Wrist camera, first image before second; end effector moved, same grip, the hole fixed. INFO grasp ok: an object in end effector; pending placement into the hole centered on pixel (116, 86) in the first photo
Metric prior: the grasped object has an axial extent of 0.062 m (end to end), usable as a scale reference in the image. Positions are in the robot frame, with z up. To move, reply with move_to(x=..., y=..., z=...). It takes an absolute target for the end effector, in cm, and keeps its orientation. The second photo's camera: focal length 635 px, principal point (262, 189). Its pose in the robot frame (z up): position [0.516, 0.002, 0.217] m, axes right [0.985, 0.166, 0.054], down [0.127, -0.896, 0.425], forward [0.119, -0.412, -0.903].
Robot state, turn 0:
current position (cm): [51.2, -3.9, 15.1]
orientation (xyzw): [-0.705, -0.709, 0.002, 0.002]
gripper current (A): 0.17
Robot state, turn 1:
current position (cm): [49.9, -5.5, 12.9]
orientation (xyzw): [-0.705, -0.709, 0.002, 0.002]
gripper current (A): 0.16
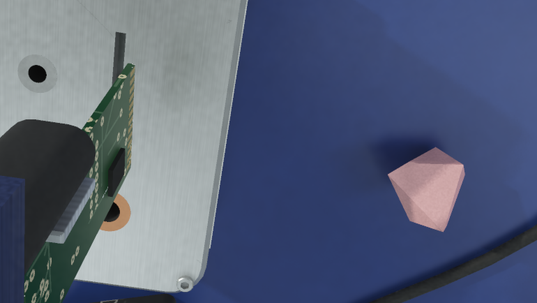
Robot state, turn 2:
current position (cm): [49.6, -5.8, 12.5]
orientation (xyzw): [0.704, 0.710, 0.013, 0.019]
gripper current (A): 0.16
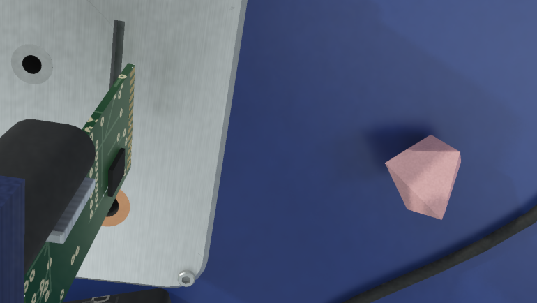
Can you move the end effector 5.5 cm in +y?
move_to(x=49.6, y=-0.3, z=12.5)
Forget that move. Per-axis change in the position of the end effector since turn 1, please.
[-0.3, -0.3, -0.4]
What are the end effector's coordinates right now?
[49.6, -5.8, 12.5]
